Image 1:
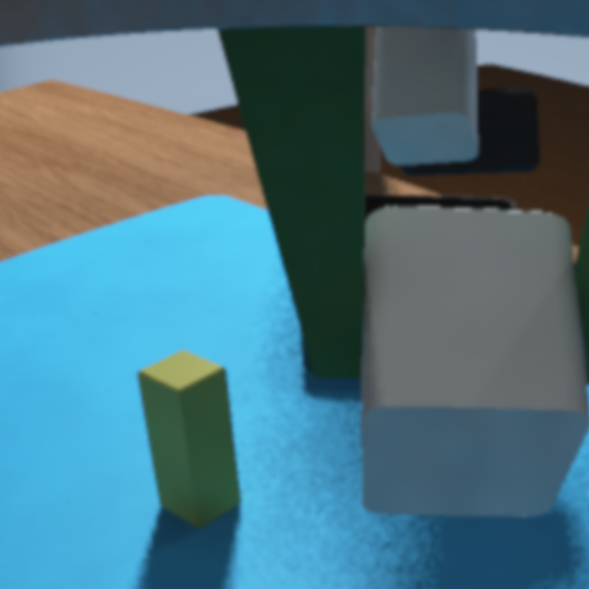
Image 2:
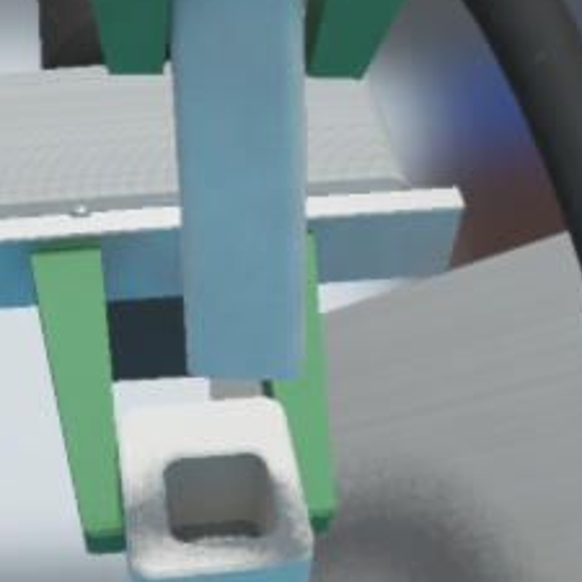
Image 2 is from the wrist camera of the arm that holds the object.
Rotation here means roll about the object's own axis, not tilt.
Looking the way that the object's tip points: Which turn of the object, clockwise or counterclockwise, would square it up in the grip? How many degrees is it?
Counterclockwise, 10°
